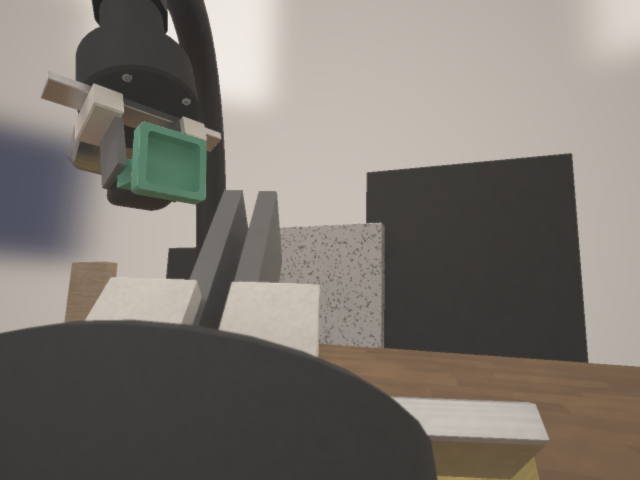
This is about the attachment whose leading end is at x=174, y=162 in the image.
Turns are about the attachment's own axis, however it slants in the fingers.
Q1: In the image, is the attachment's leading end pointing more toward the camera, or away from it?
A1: Toward
